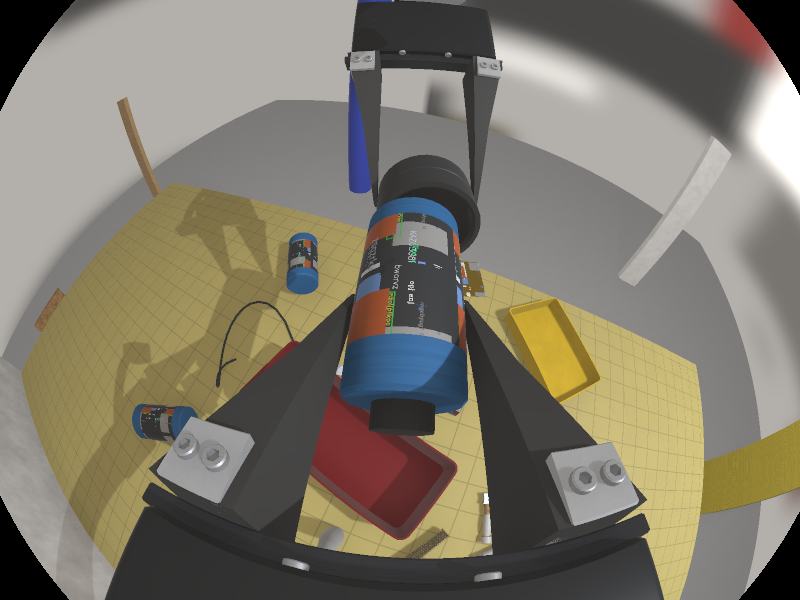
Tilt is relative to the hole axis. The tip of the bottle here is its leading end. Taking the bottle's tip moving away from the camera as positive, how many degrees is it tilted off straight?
-3°
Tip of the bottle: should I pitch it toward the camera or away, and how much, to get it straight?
Away, 3°
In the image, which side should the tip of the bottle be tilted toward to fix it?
Left
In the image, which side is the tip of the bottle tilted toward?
Right
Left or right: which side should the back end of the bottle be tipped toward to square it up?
Right
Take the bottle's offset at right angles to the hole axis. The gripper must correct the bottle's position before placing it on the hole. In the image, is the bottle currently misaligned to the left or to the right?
To the left
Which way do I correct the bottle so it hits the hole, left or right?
right
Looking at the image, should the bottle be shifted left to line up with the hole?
No
